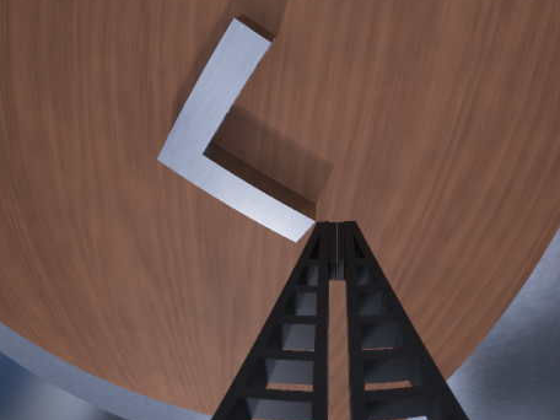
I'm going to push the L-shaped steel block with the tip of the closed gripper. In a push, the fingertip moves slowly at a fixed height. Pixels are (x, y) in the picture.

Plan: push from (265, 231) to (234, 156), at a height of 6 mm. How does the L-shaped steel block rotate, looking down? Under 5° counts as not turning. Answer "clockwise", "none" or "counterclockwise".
counterclockwise
